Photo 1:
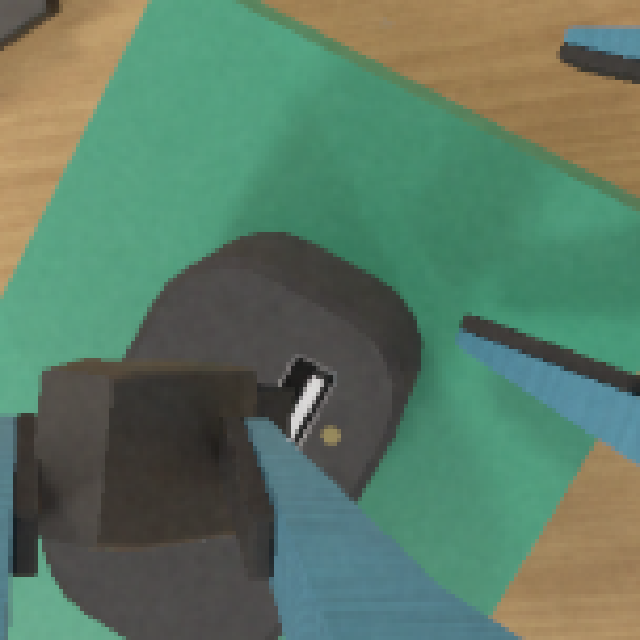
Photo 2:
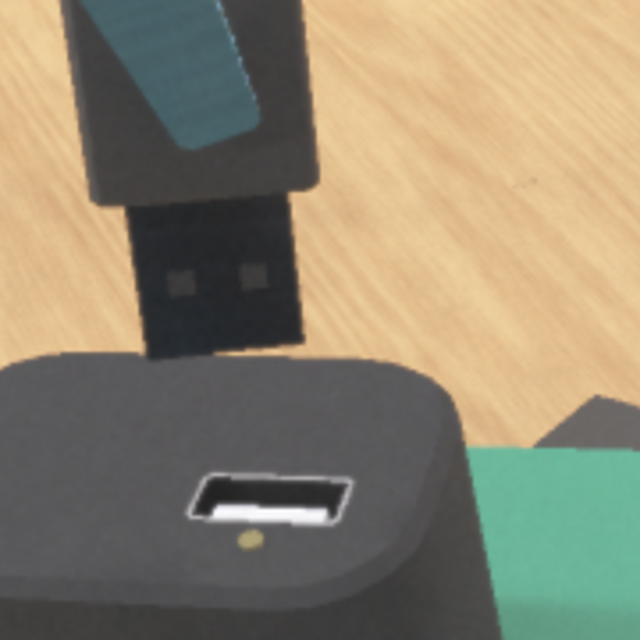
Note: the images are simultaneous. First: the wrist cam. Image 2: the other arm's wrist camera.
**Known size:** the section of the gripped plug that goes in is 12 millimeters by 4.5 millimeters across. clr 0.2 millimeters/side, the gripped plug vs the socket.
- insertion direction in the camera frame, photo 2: [0.09, 0.71, 0.70]
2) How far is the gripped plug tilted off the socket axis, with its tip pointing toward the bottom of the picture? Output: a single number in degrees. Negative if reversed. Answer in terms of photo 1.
9
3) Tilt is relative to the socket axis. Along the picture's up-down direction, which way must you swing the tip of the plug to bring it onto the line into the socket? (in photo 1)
Upward
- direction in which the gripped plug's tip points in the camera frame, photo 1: [0.55, 0.07, 0.83]
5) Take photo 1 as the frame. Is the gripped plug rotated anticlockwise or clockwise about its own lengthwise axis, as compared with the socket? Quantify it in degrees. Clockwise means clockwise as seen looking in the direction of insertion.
anticlockwise, 25°
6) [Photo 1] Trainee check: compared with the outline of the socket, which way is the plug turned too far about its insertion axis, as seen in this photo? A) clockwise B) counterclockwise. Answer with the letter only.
B
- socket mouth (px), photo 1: (291, 412)
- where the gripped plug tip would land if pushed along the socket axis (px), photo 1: (292, 411)
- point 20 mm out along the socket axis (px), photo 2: (211, 301)
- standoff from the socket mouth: 16 mm
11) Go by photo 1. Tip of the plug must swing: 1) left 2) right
1
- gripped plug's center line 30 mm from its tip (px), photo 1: (120, 453)
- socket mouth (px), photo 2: (270, 499)
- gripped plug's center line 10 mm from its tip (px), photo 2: (208, 216)
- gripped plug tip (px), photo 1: (270, 442)
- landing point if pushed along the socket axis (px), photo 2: (270, 499)
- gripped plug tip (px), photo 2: (225, 346)
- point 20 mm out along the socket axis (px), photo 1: (263, 451)
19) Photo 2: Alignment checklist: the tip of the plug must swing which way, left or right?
right
